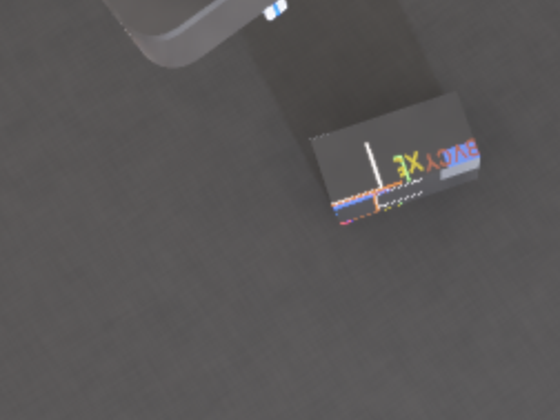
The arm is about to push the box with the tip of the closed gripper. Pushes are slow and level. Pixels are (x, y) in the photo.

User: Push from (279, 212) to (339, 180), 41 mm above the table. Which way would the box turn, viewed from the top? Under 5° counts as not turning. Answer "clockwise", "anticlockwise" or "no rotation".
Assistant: no rotation
